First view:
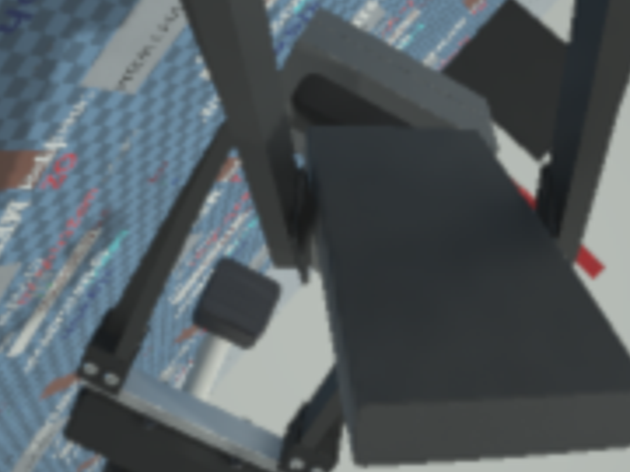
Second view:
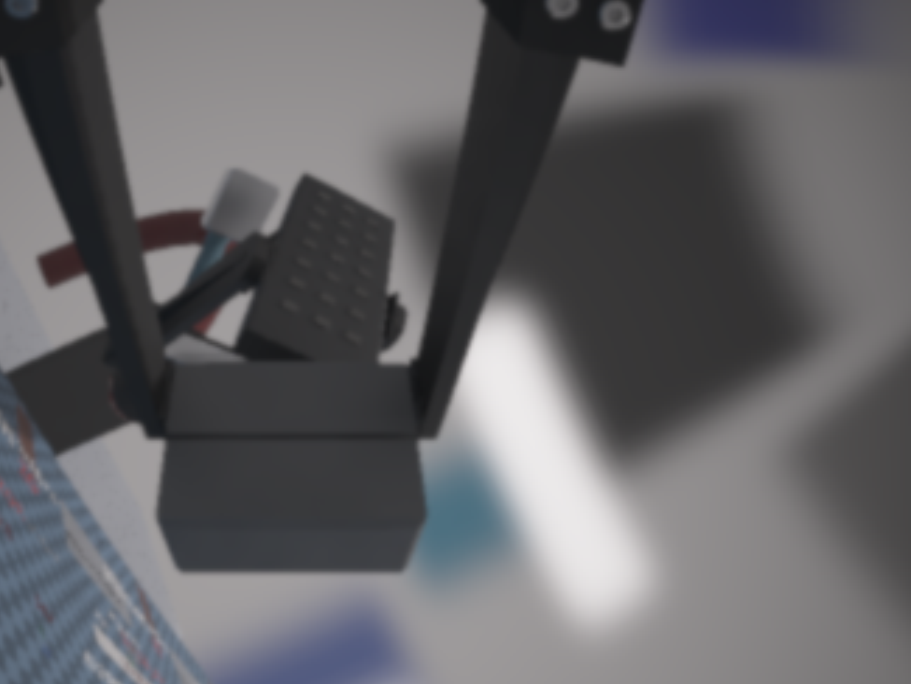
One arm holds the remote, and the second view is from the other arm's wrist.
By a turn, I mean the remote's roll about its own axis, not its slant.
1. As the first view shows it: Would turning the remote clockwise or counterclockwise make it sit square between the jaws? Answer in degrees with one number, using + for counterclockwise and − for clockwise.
7

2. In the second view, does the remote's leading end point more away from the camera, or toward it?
Toward

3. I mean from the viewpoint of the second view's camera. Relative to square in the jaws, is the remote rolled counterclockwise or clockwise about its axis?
Counterclockwise

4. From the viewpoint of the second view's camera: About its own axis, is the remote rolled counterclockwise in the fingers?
Yes

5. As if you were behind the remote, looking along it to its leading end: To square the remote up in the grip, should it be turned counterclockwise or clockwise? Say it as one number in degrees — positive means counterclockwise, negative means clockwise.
7
